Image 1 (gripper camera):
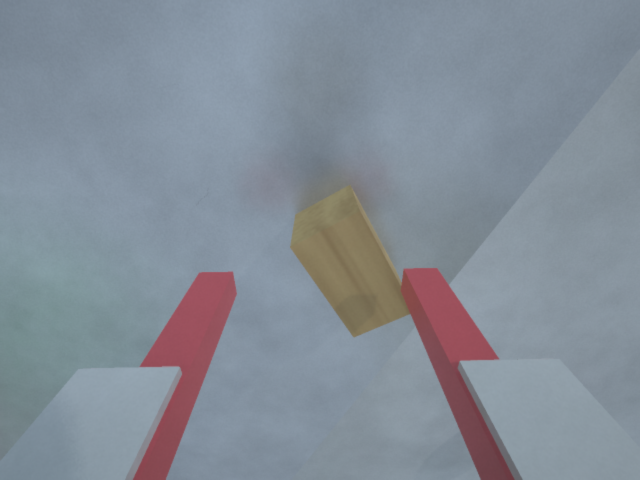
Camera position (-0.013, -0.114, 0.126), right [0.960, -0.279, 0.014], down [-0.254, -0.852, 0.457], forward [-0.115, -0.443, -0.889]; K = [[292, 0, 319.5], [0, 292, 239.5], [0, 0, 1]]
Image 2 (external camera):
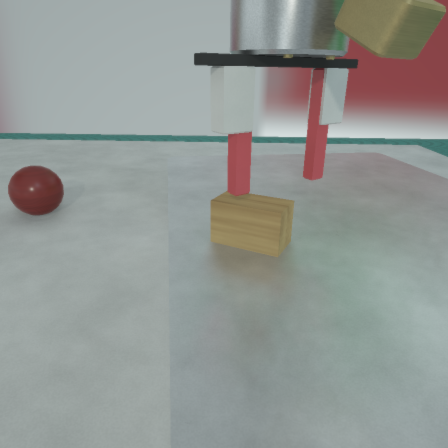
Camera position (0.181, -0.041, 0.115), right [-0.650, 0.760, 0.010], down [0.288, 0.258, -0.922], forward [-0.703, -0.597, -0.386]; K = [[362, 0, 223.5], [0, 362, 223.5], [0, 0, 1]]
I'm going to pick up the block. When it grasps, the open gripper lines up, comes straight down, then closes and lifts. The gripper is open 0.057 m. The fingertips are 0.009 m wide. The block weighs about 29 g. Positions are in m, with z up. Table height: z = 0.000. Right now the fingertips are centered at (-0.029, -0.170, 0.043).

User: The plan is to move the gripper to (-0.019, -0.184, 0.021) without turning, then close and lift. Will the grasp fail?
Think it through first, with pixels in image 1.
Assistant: Open fingertips: (282, 272) and (414, 270)
Their height above the table: 0.021 m
Way in: clear.
The fingers overlap it by 0.011 m from their tips.
Width at the pads: 0.035 m
Once gripped, the pads press on it about 15° from head-on.
Weight: about 29 g
Center of mass: (351, 260), 0.003 m horizontally from the middle of where it's gripped
The pads can hold that.
Answer: No.

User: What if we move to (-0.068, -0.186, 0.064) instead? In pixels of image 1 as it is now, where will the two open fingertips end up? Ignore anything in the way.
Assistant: (126, 386) and (304, 382)
